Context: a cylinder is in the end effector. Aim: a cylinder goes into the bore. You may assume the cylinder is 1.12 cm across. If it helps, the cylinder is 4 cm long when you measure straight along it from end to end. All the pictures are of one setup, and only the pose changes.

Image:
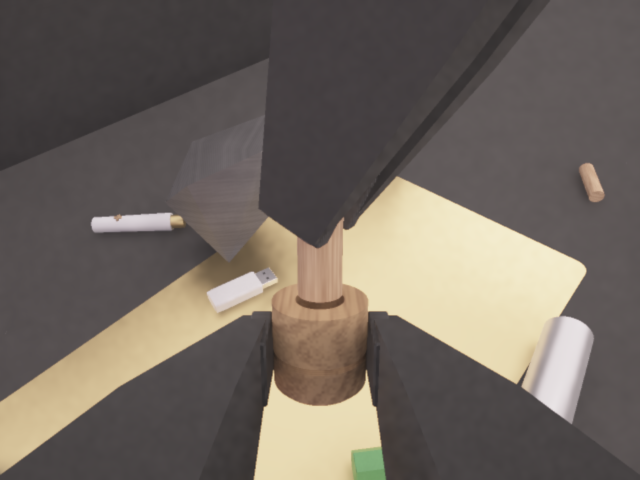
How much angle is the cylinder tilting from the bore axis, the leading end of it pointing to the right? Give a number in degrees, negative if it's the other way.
0
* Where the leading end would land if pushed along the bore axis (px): [319, 299]
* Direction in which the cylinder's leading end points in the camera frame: [0.00, 0.96, 0.29]
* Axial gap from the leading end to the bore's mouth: 1.6 mm

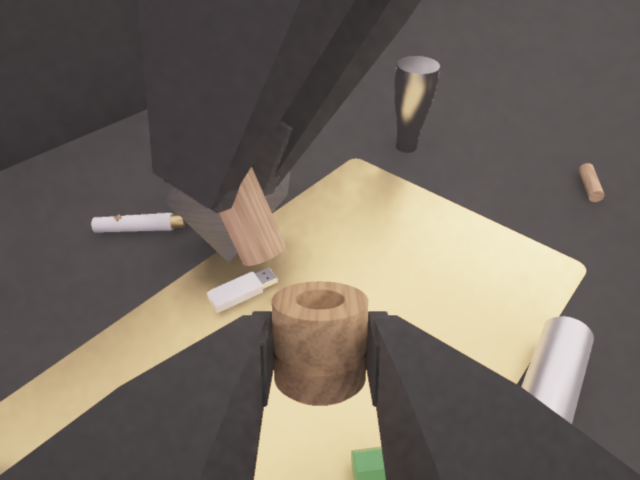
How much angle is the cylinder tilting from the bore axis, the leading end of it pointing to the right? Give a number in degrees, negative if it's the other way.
21
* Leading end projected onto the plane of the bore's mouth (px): [265, 301]
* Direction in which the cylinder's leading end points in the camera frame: [0.36, 0.88, 0.32]
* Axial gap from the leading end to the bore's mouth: 12.6 mm

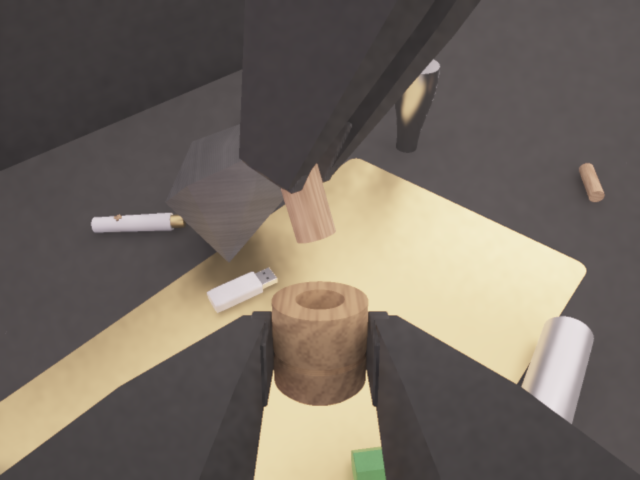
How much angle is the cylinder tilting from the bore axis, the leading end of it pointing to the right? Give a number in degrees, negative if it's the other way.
16
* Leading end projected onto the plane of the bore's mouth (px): [316, 278]
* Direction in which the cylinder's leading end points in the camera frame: [0.27, 0.94, 0.21]
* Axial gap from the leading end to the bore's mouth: 12.4 mm

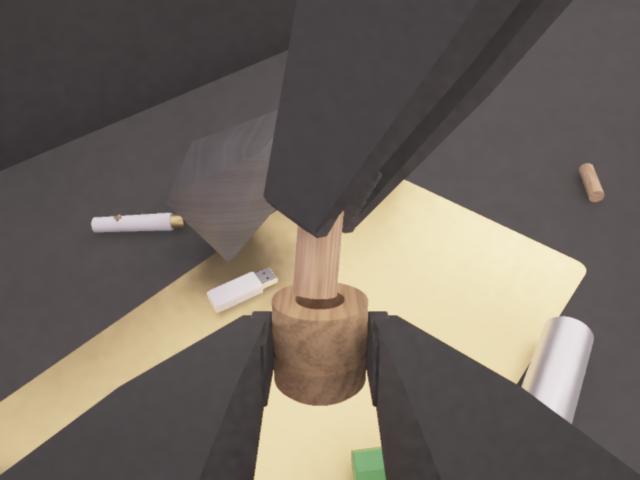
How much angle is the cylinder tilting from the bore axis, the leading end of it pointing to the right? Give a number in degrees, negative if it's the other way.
-4
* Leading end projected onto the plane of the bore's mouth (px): [314, 297]
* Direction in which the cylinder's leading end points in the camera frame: [-0.08, 0.99, 0.11]
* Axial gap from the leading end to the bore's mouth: 1.2 mm
